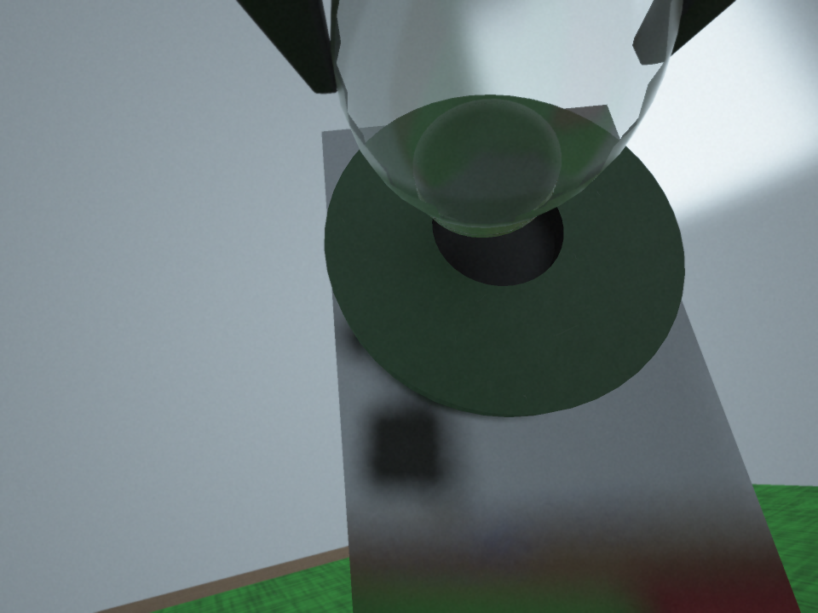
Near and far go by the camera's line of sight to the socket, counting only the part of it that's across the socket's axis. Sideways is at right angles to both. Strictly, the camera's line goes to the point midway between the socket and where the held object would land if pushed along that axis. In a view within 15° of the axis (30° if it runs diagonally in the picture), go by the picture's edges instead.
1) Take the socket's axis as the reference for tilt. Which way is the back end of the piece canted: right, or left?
It's canted left.

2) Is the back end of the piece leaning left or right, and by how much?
Left, 7.3°

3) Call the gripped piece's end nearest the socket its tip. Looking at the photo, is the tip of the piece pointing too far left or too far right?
It's pointing too far right.

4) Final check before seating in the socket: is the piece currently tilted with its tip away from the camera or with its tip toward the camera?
It is tilted with its tip 6.9° away from the camera.

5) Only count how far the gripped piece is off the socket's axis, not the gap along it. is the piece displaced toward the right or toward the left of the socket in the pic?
toward the left

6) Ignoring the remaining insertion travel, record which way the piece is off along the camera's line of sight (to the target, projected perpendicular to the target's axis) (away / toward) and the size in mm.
Away, 1 mm

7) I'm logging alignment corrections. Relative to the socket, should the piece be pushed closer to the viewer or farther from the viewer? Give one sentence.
It should be pushed closer to the viewer.

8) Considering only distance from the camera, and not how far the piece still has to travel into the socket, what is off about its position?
It is too far from the camera
